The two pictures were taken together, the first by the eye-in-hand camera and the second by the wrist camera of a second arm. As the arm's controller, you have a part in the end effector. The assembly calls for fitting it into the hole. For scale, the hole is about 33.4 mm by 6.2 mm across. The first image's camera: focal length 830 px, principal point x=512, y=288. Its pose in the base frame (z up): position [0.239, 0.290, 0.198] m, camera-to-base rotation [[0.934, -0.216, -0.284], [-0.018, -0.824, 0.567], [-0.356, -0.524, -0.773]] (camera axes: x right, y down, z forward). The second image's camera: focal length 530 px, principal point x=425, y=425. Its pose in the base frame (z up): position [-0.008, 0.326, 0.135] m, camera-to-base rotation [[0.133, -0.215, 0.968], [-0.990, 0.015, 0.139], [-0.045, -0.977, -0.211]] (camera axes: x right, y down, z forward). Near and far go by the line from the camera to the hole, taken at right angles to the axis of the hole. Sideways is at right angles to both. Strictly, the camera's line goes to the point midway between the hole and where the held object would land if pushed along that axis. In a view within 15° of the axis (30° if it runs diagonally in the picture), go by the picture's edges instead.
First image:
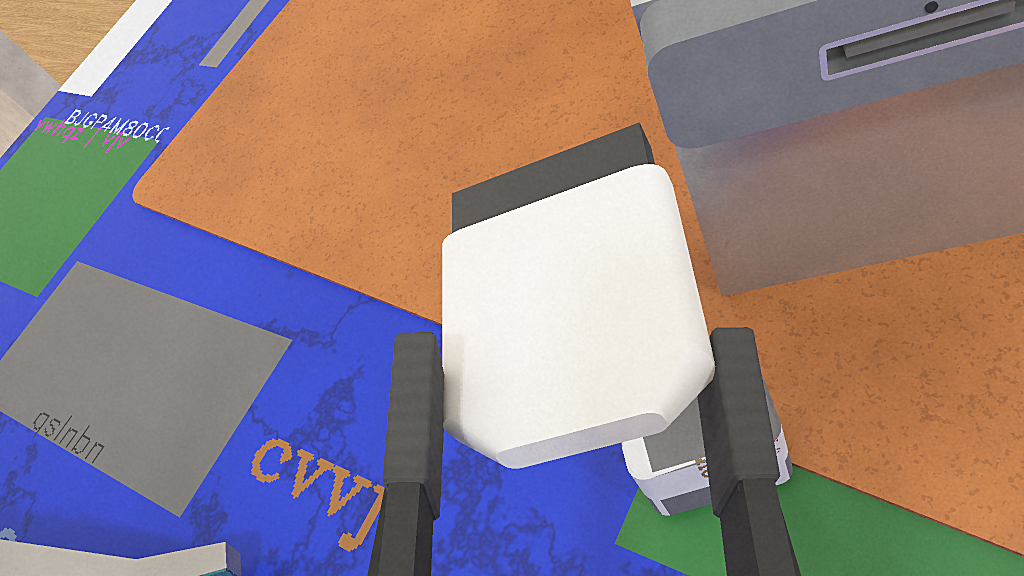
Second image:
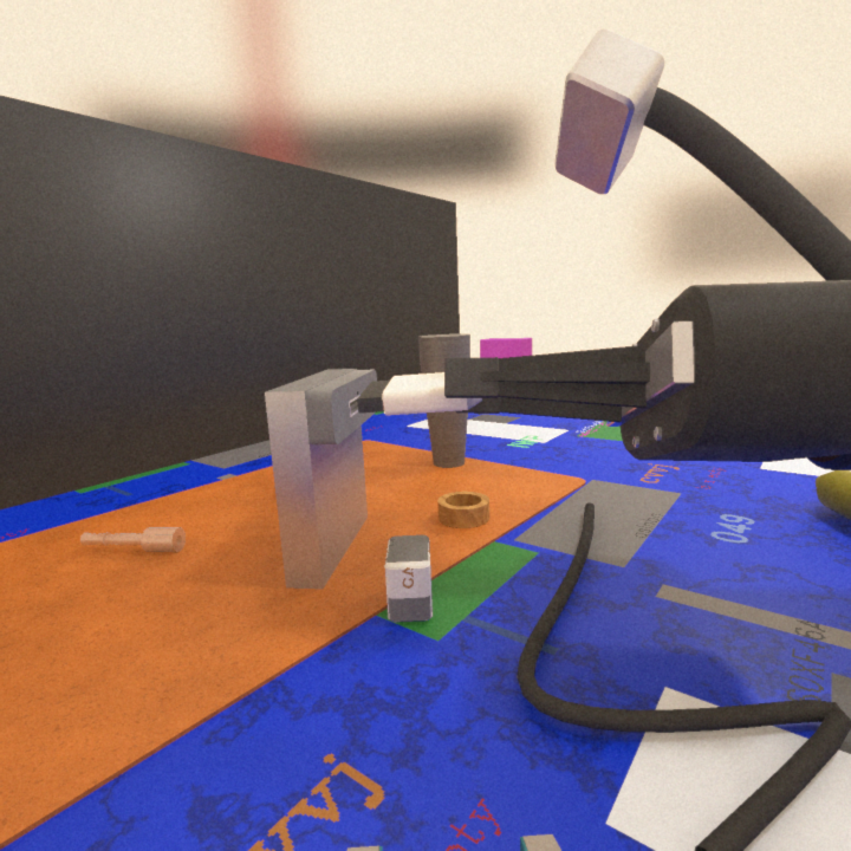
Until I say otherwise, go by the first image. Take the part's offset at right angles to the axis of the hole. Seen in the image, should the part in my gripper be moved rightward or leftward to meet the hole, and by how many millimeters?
Rightward, 63.7 mm
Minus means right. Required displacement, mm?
-63.7 mm
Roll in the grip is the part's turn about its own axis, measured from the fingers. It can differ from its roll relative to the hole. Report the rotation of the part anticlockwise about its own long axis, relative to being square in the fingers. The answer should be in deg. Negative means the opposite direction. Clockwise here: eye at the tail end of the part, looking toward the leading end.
23.7
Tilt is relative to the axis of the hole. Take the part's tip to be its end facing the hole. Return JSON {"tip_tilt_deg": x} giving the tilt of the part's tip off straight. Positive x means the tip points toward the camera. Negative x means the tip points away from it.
{"tip_tilt_deg": -2.1}
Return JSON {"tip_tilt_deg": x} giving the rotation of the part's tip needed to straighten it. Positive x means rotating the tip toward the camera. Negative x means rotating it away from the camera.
{"tip_tilt_deg": 2.1}
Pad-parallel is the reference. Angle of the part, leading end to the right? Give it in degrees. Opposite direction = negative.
-3.1
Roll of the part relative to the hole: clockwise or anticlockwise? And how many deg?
4.3 deg anticlockwise
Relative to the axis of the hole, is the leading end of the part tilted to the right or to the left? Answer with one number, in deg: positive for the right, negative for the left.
-3.0
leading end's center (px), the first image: x=549, y=170
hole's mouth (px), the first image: x=929, y=33
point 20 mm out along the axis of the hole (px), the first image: x=968, y=117
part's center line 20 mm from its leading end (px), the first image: x=559, y=264
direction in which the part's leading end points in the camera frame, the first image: [-0.05, -0.79, 0.61]
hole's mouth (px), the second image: x=358, y=403
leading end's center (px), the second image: x=365, y=396
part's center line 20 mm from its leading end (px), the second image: x=411, y=393
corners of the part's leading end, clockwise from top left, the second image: x=371, y=381, x=372, y=394, x=358, y=413, x=356, y=398
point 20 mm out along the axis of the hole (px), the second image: x=393, y=402
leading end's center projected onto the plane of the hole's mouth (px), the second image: x=318, y=397
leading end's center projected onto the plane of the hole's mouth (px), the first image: x=544, y=82
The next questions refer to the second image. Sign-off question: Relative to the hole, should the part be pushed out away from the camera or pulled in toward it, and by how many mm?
Out away from the camera, 65.7 mm
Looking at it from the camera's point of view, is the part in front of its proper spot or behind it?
front
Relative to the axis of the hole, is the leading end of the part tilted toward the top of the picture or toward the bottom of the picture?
down
